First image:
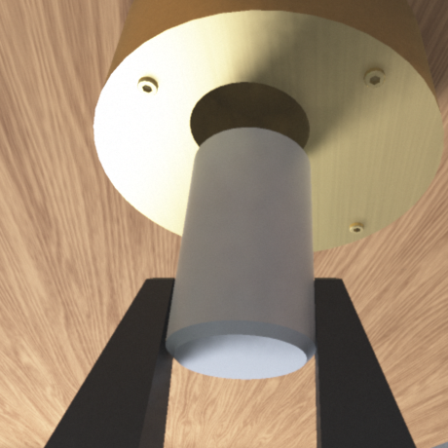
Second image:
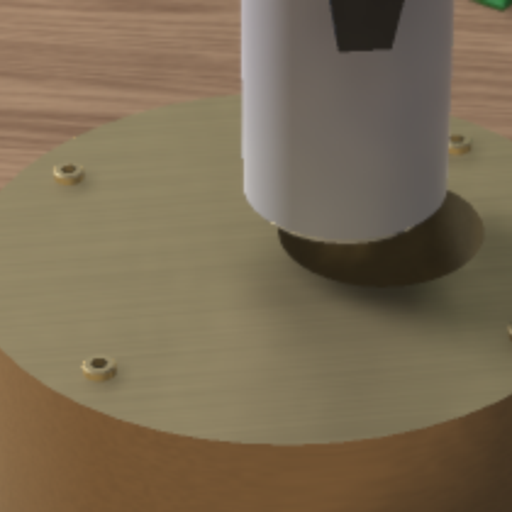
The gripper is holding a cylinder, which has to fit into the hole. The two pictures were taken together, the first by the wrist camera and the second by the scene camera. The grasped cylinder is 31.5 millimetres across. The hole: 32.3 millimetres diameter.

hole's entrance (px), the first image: [250, 130]
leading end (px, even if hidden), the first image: [252, 165]
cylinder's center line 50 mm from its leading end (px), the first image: [242, 340]
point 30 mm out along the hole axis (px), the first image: [243, 221]
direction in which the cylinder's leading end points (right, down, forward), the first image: [0.00, -0.83, 0.55]
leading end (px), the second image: [345, 195]
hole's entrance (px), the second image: [381, 229]
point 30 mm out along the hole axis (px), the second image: [384, 59]
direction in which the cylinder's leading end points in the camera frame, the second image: [0.01, 0.77, 0.63]
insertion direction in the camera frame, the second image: [0.01, 0.77, 0.63]
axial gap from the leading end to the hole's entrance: 7.1 mm
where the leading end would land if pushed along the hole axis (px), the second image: [344, 234]
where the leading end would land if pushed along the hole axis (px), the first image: [254, 145]

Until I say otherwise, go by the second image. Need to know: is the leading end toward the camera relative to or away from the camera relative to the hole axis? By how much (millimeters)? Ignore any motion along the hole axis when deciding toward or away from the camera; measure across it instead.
toward, 1.4 mm

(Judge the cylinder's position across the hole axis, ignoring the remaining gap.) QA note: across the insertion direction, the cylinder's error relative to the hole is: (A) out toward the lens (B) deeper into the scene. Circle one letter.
A

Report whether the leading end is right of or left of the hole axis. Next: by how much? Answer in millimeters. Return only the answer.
left, 5.6 mm

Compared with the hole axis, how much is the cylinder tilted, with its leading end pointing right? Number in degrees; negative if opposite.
0.0

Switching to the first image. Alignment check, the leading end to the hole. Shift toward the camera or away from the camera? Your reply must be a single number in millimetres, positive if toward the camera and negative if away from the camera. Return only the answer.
5.6

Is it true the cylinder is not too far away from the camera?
No

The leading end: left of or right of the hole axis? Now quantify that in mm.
right, 1.4 mm

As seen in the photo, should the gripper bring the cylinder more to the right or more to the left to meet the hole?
It should bring it more to the left.
